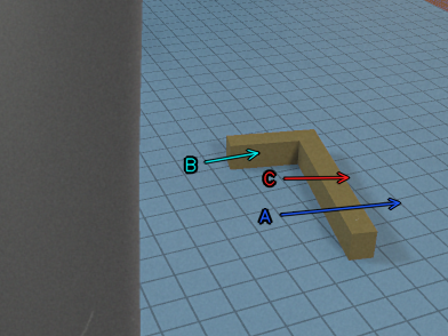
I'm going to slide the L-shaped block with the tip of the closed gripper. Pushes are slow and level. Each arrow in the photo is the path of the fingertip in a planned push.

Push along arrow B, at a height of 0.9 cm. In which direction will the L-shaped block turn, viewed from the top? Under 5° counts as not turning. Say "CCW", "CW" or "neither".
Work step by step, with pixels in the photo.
The push goes from (205, 162) to (257, 153).
In the photo, it goes mostly right.
The center of mass is at (309, 176).
The push's line passes above the center of mass.
Pushing right, above the center of mass, turns it clockwise.
Answer: CW
